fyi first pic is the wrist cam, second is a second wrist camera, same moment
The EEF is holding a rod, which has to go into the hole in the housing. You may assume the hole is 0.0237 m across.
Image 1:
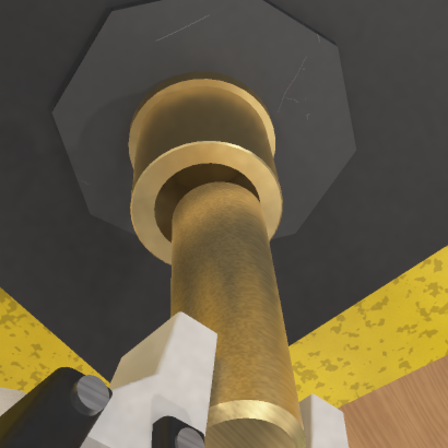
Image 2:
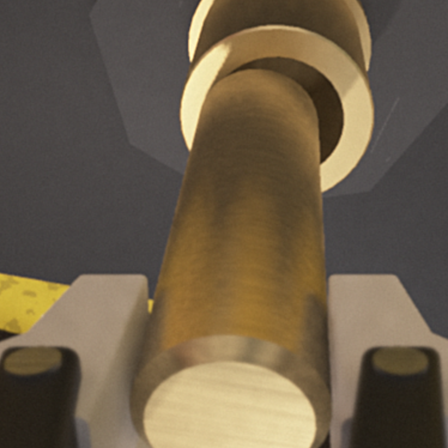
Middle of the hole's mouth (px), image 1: (208, 209)
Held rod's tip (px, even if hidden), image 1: (218, 218)
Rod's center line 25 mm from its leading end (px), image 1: (223, 282)
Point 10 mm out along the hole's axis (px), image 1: (209, 233)
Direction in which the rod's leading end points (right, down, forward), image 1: [-0.18, -0.44, 0.88]
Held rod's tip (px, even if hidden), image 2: (258, 121)
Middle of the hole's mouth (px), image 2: (276, 120)
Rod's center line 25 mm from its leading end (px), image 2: (251, 194)
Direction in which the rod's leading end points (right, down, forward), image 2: [0.00, -0.53, 0.85]
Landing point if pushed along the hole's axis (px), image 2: (258, 120)
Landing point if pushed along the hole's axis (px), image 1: (218, 217)
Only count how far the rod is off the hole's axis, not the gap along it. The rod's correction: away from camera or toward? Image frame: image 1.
Toward the camera.
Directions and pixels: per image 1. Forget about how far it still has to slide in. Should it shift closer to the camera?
Yes
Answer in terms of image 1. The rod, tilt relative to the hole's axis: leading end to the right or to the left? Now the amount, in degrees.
0 deg
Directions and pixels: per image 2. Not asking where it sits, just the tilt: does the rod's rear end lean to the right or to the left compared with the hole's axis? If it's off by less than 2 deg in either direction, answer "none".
none
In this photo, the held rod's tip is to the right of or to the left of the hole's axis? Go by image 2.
Left
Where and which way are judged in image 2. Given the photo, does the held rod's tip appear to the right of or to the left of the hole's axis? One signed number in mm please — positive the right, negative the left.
-3.1
